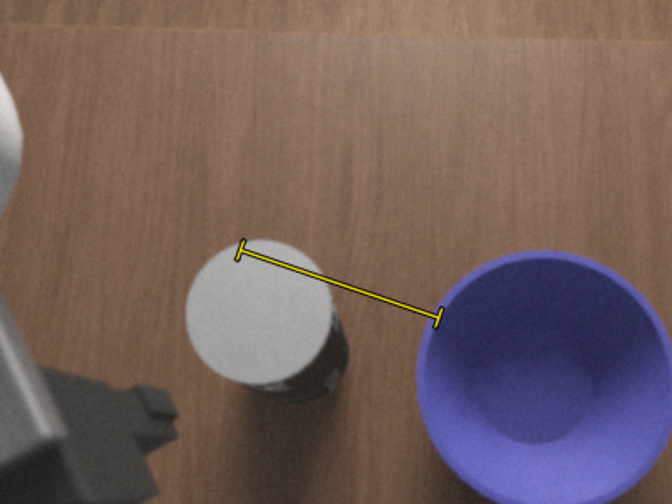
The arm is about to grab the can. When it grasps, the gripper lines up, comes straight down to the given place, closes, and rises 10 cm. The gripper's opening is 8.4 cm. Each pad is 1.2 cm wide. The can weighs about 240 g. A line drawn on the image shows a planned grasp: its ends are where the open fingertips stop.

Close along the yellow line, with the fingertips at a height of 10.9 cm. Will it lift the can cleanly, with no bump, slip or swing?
No
